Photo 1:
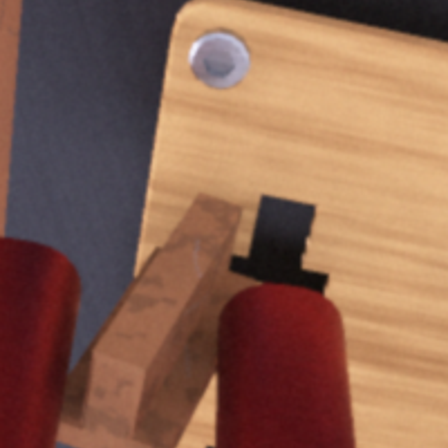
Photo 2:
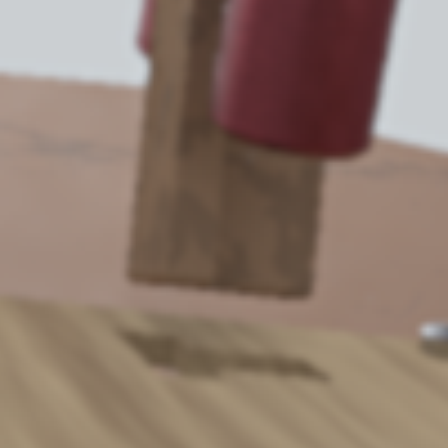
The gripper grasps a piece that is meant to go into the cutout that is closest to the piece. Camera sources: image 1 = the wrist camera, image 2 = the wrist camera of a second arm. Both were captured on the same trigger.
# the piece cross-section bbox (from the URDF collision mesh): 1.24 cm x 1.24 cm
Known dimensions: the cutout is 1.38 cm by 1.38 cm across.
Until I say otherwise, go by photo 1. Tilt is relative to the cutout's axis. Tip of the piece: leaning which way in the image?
Right
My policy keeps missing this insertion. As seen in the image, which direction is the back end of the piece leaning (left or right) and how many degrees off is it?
Left, 11.0 degrees
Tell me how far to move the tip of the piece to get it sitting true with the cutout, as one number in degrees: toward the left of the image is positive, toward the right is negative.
11.0°
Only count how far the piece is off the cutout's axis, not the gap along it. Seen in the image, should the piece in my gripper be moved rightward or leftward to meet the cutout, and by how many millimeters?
Rightward, 7.6 mm
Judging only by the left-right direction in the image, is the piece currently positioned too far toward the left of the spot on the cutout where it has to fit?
Yes
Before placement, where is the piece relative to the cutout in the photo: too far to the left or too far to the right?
It's too far to the left.
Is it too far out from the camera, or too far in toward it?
Too far in toward the camera, 1.7 mm.
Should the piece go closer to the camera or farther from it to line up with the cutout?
Farther
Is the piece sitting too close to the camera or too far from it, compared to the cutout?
Too close
